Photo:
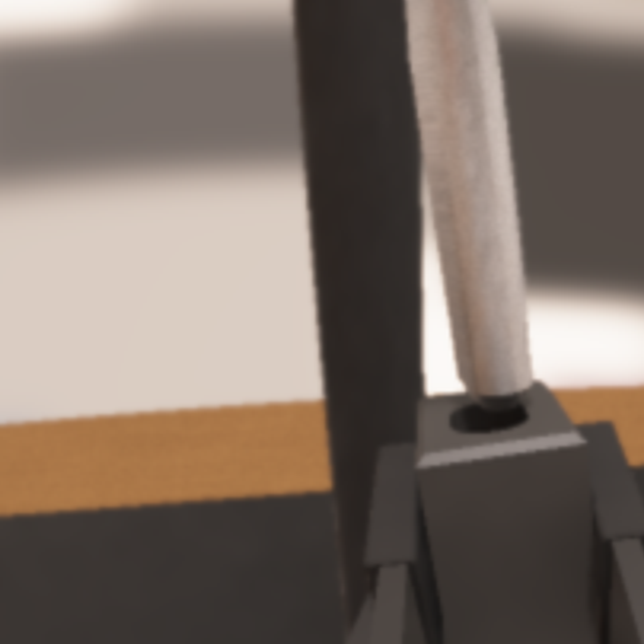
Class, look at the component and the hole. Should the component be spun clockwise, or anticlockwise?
clockwise
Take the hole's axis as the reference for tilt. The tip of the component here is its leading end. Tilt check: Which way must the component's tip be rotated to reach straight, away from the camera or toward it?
The tip must be rotated 8° toward the camera.
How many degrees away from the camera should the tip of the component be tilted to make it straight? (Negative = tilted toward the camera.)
-8°
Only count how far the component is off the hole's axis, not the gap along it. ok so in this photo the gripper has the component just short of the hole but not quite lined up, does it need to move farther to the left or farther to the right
farther to the left
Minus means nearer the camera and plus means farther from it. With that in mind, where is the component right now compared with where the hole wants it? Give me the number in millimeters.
+6 mm
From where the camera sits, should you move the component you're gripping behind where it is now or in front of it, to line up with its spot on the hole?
In front
